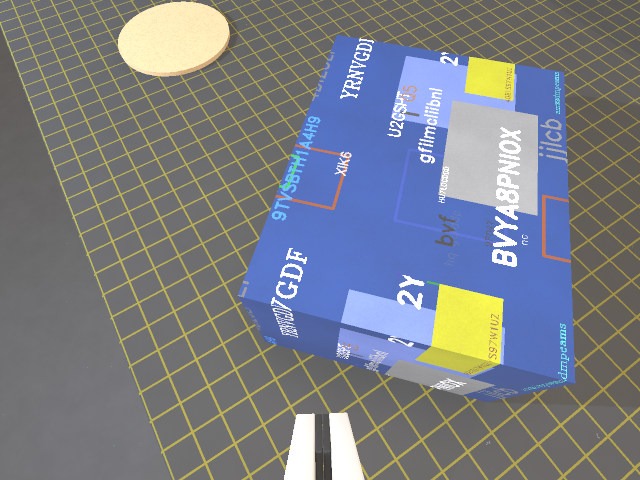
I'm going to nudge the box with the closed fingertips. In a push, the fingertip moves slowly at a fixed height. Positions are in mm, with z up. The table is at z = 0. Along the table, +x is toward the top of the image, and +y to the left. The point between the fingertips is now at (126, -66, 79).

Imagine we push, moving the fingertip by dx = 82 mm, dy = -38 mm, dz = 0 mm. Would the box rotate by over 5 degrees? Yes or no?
No
